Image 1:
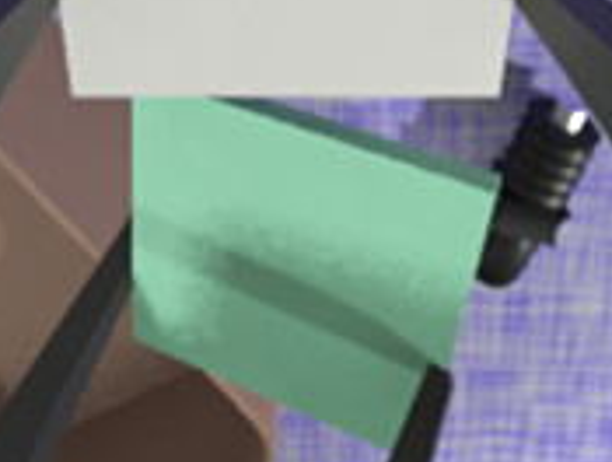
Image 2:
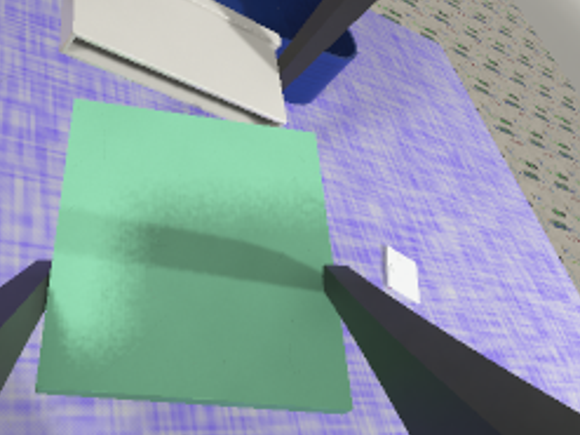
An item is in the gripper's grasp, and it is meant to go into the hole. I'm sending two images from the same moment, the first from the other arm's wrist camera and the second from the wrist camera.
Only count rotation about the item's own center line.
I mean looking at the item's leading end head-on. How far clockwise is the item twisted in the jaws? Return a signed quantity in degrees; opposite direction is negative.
-11.4
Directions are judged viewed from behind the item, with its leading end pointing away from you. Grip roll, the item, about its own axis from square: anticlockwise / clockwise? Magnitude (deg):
11.4° clockwise
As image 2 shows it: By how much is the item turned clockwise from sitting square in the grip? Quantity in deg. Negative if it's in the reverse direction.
11.4
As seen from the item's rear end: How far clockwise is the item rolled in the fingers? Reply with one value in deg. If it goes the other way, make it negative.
11.4
